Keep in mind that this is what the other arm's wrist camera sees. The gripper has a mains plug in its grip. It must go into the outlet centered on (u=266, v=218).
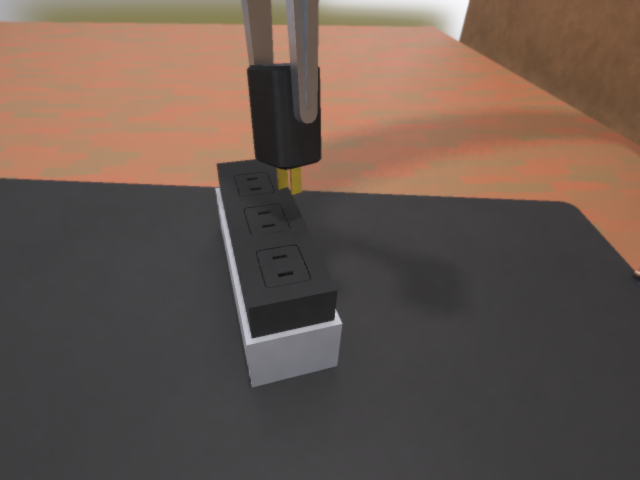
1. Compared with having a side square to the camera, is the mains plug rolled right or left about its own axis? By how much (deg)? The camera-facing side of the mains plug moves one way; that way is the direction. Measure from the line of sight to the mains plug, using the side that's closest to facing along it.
34° right
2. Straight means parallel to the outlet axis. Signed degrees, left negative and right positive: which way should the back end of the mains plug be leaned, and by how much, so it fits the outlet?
+2°
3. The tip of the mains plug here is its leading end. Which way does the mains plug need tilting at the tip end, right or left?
Left
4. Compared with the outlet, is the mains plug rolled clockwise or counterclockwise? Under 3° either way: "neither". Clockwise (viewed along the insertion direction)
Counterclockwise
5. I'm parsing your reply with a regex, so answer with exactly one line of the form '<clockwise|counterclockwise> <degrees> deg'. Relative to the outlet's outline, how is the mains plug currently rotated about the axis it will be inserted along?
counterclockwise 22 deg
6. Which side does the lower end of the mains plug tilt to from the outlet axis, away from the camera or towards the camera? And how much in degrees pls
12° towards
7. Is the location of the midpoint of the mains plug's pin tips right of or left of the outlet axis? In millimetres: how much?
13.6 mm right
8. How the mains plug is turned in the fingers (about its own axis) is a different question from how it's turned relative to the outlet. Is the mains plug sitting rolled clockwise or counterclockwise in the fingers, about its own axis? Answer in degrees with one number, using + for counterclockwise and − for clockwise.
0
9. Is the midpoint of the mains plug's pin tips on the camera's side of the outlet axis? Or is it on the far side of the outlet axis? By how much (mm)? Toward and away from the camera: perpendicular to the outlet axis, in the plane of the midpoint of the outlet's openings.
8.5 mm to the far side
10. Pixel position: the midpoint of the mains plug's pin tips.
(289, 190)
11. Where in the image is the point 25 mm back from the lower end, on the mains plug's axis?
(287, 146)
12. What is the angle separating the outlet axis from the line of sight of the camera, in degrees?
54
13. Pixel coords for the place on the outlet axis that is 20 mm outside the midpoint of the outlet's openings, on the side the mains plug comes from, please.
(264, 188)
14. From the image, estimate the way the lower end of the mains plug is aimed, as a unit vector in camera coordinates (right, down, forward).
[0.03, 0.90, 0.44]
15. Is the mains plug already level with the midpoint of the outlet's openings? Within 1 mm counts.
No
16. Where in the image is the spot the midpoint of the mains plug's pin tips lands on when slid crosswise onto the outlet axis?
(265, 199)
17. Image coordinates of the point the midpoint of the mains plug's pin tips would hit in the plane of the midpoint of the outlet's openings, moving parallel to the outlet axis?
(289, 209)
